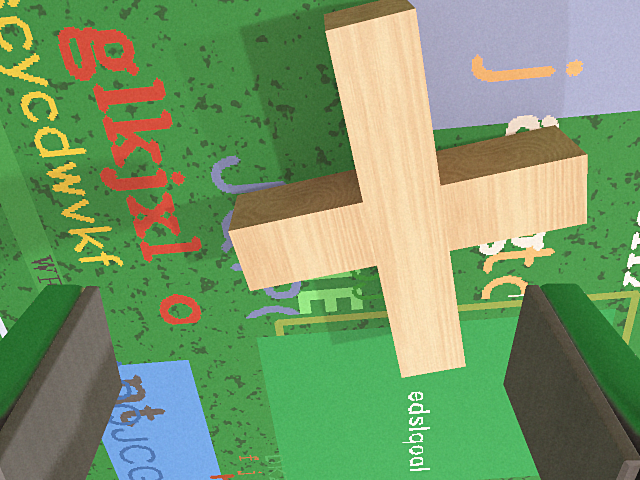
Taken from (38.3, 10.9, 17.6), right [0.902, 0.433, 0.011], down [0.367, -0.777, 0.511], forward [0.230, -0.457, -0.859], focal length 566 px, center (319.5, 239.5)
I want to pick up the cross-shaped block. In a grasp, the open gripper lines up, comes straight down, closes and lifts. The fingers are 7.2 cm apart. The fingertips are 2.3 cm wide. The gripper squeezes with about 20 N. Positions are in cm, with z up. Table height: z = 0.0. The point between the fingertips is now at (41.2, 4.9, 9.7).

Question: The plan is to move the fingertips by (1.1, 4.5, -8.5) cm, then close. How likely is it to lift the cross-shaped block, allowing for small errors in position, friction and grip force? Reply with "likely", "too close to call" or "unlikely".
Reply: likely

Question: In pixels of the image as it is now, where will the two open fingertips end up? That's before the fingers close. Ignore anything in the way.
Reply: (289, 32) and (549, 33)

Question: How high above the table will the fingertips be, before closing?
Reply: 1.2 cm

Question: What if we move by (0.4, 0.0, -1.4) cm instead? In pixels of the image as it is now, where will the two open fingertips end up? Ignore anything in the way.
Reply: (151, 297) and (507, 296)
